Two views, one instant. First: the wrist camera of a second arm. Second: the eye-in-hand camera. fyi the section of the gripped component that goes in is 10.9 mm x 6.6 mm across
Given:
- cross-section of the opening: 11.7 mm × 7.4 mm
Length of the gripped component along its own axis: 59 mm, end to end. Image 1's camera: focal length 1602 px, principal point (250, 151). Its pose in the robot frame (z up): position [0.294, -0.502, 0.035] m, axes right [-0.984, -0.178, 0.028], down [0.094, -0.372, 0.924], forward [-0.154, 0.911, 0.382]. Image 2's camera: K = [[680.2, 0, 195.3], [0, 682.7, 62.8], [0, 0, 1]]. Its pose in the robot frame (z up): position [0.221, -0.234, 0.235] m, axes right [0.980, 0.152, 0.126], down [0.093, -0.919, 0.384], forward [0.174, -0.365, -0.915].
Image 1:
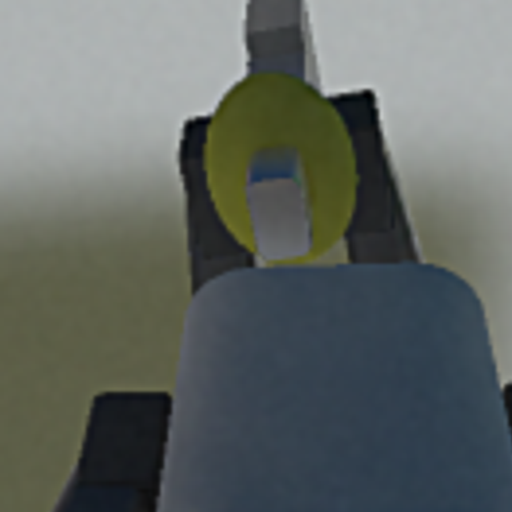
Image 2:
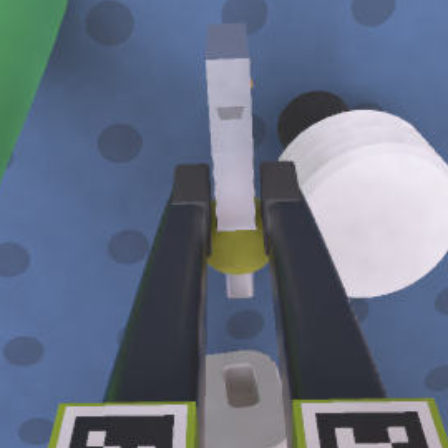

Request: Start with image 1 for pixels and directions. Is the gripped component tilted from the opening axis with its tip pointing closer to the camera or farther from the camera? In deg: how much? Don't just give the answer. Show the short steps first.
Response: Tip at (278, 219)
50 mm back along its center line: (286, 68)
If it were straight, that would be at (283, 73)
The difference has a component of 5.8 px closer to the camera
At about 6.43 px/mm, that's 5.8 / 6.43 = 0.9 mm
Its rear end leans asin(0.9 / 50) = 1° that way, so its tip points farther from the camera
Answer: 1° farther
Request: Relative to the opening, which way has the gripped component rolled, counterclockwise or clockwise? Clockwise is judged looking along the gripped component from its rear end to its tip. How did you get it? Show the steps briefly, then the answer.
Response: Across its tip, its midline runs from (252, 223) to (305, 215)
Matched to the opening, that would run from (251, 220) to (305, 218)
So it's rolled about 8° clockwise
Answer: Clockwise
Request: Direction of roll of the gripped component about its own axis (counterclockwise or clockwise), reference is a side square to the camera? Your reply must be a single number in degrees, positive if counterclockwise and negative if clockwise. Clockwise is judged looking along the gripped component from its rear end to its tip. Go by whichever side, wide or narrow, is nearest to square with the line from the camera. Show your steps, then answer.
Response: Across its tip, its midline runs from (252, 223) to (305, 215)
Square to the camera, that would run from (251, 218) to (305, 220)
So it's rolled about 13° clockwise
Answer: -13
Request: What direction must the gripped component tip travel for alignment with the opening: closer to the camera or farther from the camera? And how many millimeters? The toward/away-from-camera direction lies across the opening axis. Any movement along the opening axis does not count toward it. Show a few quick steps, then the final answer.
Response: Tip at (278, 219), opening at (284, 360)
Gap along the axis ≈ 29.1 mm
Pushed straight in, it lands at (274, 343)
Its miss has a component of 16.8 px closer to the camera
Scale that way ≈ 8.65 px/mm
Offset = 16.8 / 8.65 = 1.9 mm
Answer: 1.9 mm farther
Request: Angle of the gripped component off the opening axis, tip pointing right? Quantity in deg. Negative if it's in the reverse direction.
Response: 0
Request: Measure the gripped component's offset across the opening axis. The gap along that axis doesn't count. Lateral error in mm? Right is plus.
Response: -1.0 mm
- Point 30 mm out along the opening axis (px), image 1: (287, 231)
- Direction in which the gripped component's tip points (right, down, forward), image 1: [-0.04, 0.40, -0.91]
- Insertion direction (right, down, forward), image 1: [-0.03, 0.39, -0.92]
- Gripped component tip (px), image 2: (239, 282)
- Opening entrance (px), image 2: (240, 384)
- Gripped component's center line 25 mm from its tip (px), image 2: (234, 188)
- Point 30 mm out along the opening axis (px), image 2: (236, 285)
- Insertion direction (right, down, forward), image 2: [0.06, 0.92, 0.39]
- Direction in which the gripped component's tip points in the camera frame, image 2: [0.07, 0.93, 0.37]
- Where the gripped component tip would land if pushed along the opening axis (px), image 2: (243, 377)
